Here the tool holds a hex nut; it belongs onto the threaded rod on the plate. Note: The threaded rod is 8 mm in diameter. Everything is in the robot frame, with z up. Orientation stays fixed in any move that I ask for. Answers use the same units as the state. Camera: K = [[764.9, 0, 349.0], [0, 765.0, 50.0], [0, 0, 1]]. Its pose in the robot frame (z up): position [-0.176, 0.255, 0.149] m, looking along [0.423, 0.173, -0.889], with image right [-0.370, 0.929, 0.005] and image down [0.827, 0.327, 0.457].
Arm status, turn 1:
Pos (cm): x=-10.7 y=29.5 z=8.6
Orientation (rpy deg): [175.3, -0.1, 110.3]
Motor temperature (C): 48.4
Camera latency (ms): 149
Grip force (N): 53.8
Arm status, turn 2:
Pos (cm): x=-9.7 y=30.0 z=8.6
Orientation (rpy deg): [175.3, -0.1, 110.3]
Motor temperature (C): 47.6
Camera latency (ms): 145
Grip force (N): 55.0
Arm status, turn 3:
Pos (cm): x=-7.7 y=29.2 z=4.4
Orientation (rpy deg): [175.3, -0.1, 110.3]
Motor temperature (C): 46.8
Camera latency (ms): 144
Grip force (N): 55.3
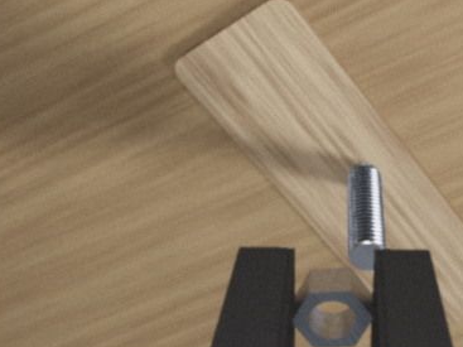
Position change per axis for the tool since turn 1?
x=3.0 y=-0.3 z=-4.2

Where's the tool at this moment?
x=-7.7 y=29.2 z=4.4
